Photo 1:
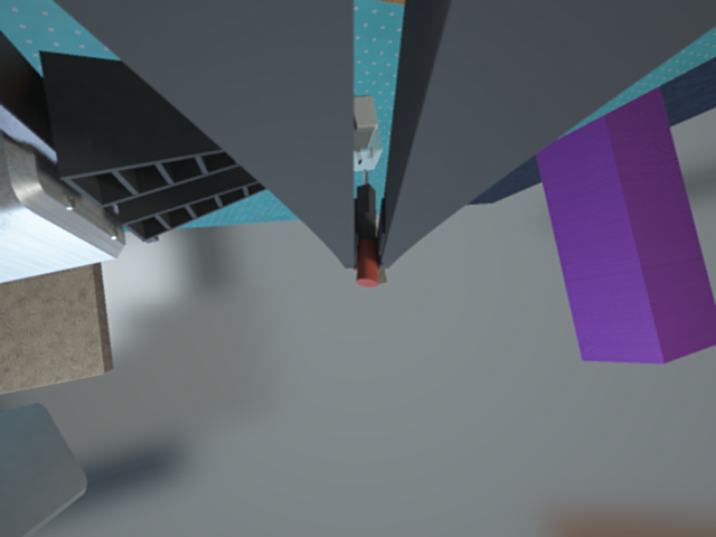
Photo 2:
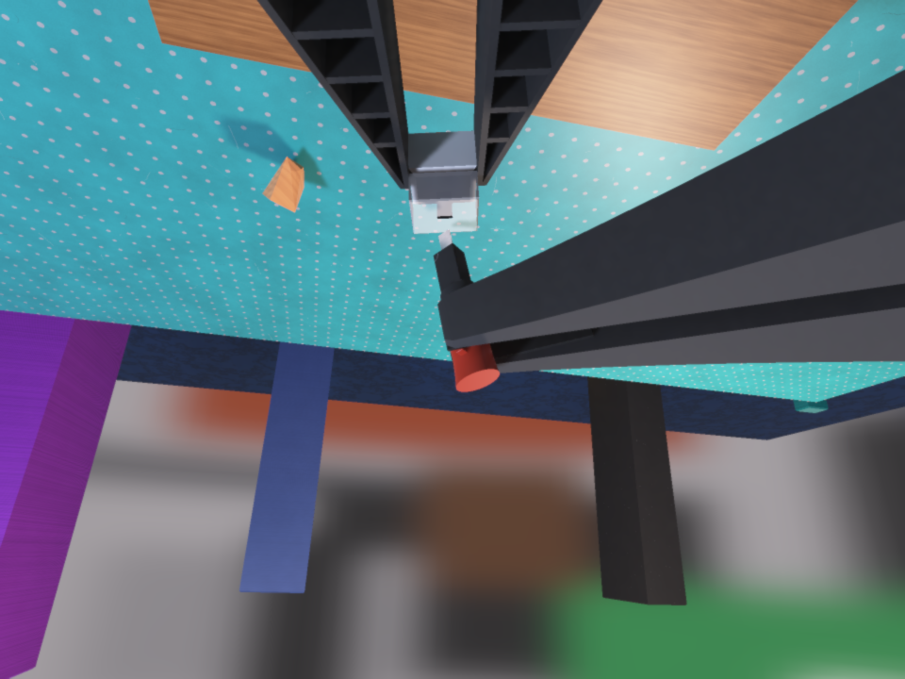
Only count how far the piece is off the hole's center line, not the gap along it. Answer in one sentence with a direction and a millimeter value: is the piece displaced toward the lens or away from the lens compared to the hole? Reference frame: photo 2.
It is displaced 2 mm away from the lens.
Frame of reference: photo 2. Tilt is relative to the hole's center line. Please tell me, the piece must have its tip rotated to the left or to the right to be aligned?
To the right.
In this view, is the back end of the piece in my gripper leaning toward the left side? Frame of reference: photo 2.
No
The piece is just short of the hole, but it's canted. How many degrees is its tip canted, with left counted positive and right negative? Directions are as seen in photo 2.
+7°
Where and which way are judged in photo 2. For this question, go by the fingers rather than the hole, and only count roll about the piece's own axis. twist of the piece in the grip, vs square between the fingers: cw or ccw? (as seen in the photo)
ccw
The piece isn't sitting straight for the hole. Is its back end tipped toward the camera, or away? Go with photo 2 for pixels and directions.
Toward
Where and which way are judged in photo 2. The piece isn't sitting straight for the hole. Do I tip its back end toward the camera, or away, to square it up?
Away
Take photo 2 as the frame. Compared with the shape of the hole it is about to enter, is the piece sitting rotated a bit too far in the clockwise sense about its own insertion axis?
No
